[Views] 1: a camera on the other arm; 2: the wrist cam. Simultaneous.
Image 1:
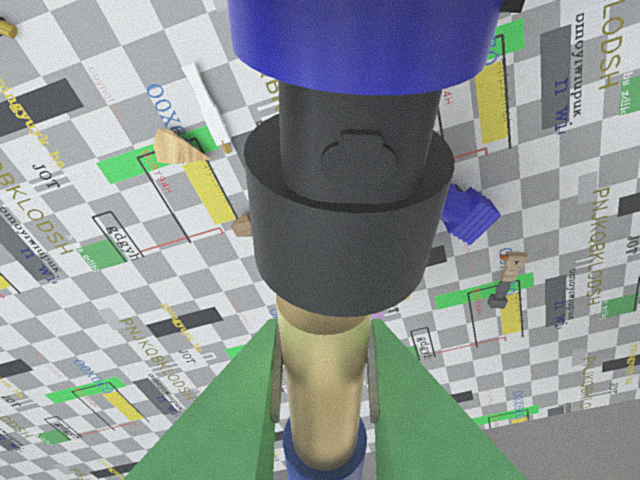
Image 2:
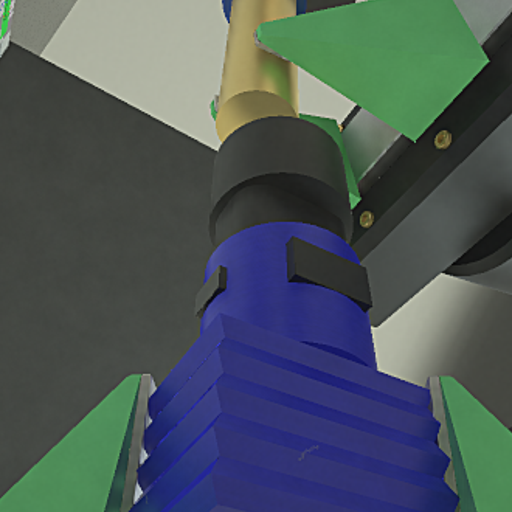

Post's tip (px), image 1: (324, 294)
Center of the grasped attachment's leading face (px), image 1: (340, 249)
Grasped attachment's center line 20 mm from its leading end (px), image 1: (348, 150)
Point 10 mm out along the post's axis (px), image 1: (324, 261)
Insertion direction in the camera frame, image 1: [0.00, 0.75, 0.66]
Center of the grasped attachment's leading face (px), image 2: (278, 171)
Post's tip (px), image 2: (257, 126)
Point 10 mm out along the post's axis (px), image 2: (256, 151)
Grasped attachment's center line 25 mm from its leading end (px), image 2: (281, 246)
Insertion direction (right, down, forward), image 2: [0.02, -0.71, 0.71]
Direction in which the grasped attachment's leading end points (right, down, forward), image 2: [-0.02, -0.69, 0.72]
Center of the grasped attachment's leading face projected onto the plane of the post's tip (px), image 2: (279, 127)
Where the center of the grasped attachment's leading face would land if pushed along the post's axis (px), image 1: (338, 312)
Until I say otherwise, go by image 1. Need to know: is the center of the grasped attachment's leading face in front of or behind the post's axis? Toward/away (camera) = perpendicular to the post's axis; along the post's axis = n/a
In front
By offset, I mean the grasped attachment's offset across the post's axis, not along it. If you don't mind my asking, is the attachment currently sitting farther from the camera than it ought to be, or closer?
closer
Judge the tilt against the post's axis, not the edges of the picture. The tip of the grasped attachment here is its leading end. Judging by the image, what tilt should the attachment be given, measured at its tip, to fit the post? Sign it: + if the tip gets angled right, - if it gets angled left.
2.2°
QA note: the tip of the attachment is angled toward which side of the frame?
Left
